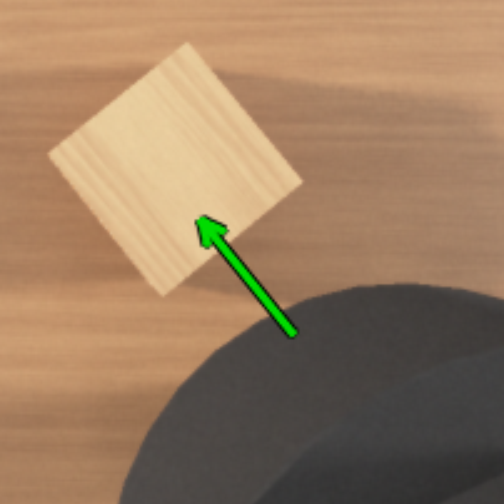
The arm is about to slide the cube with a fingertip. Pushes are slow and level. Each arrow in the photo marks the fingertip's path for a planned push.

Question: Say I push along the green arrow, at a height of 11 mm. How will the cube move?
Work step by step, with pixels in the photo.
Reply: The push goes from [292, 333] to [202, 221].
In the photo, it goes mostly up.
The center of mass is at [165, 169].
The push's line passes through the center of mass.
Pushing up, through the center of mass, slides it with almost no turn.
Answer: It slides along with almost no turn.
